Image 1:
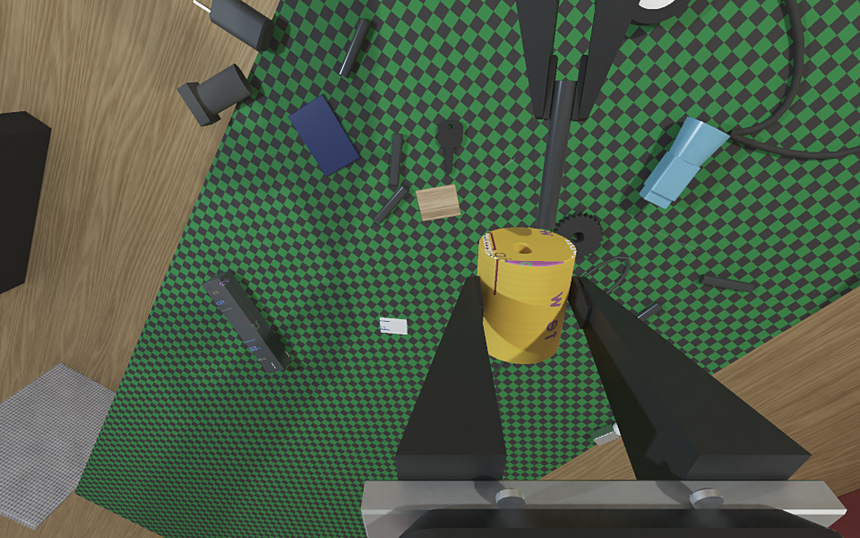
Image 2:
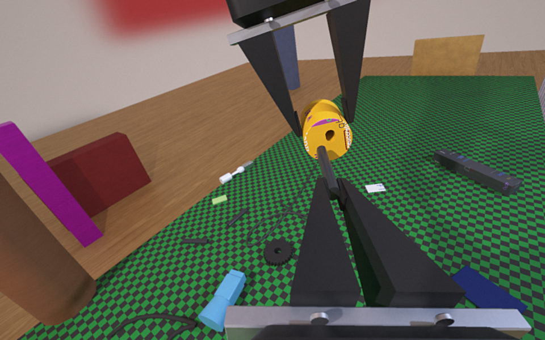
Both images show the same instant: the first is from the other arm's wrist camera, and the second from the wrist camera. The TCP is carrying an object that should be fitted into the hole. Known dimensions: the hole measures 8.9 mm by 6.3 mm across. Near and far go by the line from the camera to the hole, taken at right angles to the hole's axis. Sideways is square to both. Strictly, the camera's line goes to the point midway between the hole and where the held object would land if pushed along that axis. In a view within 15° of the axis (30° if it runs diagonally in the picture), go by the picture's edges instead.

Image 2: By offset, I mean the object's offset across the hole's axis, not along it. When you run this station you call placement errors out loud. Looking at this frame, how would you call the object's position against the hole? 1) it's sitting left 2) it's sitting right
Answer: 1
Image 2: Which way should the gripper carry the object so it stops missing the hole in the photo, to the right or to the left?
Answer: It should carry it to the right.
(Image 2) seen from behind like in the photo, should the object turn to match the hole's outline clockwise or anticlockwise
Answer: anticlockwise
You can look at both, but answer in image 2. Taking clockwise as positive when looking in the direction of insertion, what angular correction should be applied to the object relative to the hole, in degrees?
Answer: -13°
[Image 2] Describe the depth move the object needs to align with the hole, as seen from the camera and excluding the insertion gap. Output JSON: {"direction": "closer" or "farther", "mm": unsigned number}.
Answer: {"direction": "closer", "mm": 5.2}
